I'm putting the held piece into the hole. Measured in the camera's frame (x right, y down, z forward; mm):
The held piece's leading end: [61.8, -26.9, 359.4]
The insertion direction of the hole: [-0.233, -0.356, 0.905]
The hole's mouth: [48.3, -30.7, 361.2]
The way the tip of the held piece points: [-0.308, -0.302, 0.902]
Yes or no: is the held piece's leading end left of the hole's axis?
No
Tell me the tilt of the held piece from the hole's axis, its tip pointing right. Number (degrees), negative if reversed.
-4.4
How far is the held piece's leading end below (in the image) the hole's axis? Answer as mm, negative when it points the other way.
2.8
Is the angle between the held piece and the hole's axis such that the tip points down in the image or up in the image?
Down
